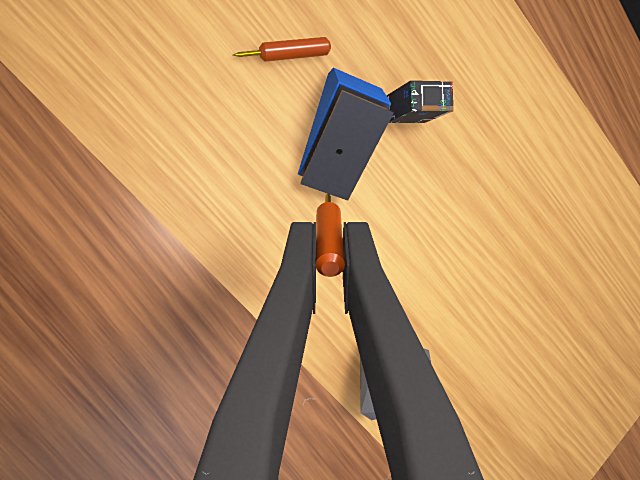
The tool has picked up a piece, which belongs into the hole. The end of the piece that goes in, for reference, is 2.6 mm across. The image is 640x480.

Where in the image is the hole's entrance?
[339, 152]

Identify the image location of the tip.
[327, 193]

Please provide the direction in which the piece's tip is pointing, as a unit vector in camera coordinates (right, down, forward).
[0.00, -0.54, 0.84]

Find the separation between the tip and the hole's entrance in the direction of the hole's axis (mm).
53.3 mm

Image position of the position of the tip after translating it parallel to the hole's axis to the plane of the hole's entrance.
[318, 145]

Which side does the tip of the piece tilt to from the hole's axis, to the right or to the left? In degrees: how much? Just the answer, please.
right, 4°

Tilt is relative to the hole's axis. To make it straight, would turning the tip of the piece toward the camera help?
Yes

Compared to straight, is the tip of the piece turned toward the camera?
No

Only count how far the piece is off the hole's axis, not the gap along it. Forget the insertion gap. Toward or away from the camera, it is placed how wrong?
Too much toward the camera

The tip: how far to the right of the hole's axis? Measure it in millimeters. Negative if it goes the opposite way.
-9.8

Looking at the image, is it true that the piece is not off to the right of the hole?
Yes
